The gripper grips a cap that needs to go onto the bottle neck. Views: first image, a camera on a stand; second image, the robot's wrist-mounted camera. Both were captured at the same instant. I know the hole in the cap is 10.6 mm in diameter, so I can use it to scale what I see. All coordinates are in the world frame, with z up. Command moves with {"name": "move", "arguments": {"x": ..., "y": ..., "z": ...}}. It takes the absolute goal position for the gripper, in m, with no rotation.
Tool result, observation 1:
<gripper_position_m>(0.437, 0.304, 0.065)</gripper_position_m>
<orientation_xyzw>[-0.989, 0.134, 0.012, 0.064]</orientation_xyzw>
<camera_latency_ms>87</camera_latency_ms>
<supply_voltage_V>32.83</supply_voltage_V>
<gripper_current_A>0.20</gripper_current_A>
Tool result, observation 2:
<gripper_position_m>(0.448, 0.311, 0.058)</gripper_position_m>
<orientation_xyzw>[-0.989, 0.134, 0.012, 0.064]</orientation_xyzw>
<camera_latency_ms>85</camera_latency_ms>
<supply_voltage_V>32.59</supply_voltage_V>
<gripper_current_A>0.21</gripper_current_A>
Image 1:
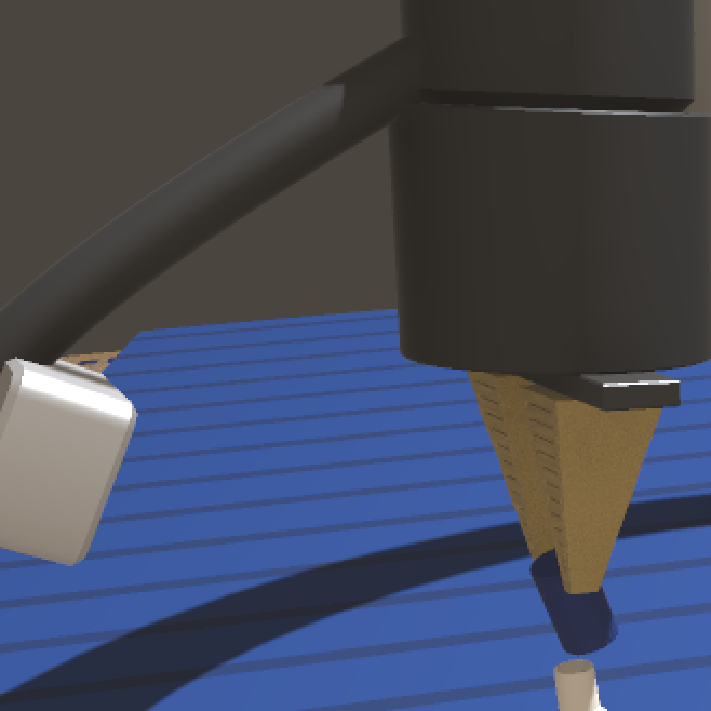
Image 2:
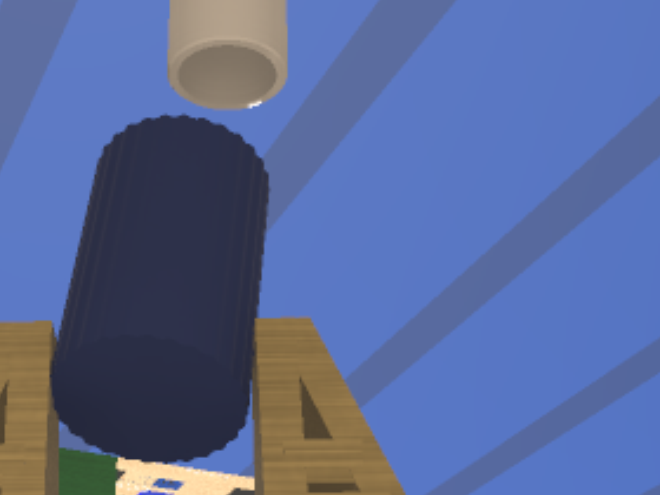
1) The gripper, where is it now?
(0.448, 0.311, 0.058)
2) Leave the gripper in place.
{"name": "move", "arguments": {"x": 0.448, "y": 0.311, "z": 0.058}}
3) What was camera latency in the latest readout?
85 ms
